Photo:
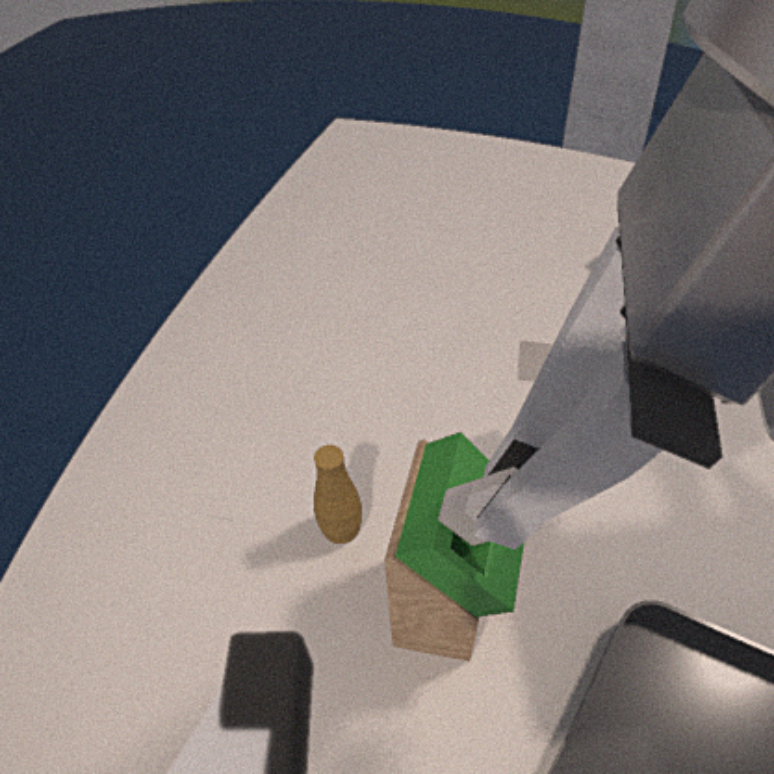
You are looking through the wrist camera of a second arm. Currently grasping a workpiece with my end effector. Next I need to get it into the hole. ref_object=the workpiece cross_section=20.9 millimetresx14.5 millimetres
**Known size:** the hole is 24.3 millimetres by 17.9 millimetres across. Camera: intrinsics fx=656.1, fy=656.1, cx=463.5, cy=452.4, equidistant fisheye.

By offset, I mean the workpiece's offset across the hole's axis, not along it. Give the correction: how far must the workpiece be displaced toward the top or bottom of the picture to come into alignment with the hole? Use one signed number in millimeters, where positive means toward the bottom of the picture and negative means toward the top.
+12 mm

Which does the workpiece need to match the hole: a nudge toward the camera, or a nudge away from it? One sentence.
It needs a nudge away from the camera.

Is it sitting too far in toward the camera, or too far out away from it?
Too far in toward the camera

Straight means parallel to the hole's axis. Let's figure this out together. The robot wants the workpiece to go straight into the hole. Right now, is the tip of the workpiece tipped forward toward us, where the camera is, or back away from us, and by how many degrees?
Back away from us, 5.0 degrees.

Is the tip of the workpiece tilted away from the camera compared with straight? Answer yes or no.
yes

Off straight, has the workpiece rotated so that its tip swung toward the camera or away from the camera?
Away from the camera
